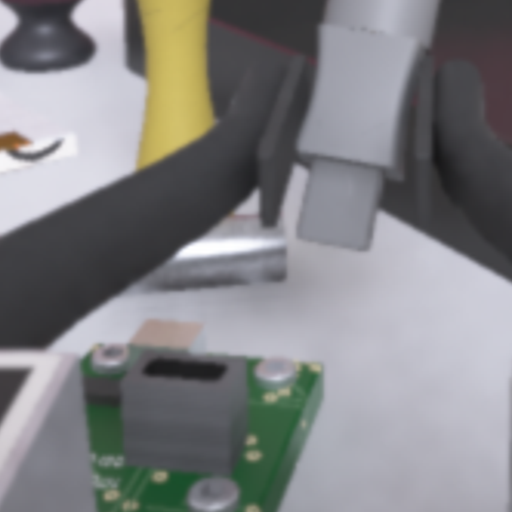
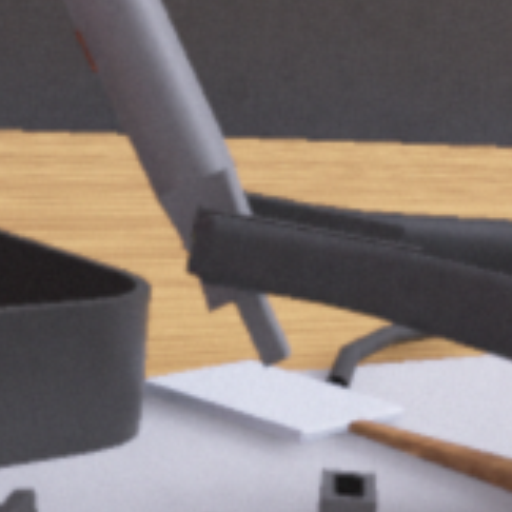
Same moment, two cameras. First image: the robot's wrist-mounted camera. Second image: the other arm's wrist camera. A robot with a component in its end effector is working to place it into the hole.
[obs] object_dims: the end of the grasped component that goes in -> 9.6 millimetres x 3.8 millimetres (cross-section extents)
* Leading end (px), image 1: [332, 244]
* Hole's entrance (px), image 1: [185, 369]
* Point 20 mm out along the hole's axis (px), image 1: [179, 217]
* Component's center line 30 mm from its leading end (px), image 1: [378, 24]
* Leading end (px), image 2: [278, 359]
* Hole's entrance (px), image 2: [349, 485]
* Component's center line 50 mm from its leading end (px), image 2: [125, 30]
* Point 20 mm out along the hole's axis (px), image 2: [364, 342]
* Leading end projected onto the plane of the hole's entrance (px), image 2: [270, 444]
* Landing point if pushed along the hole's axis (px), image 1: [332, 334]
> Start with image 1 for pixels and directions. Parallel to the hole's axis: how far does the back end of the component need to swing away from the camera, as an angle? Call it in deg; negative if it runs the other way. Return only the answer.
-28
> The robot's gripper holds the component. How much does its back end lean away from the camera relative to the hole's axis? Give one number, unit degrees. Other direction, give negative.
28
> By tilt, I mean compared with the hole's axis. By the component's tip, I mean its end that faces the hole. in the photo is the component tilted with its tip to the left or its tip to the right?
left
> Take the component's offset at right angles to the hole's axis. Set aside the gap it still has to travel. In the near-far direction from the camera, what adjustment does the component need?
Move it nearer the camera.
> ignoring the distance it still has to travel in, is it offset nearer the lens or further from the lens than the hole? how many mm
further from the lens, 6.3 mm
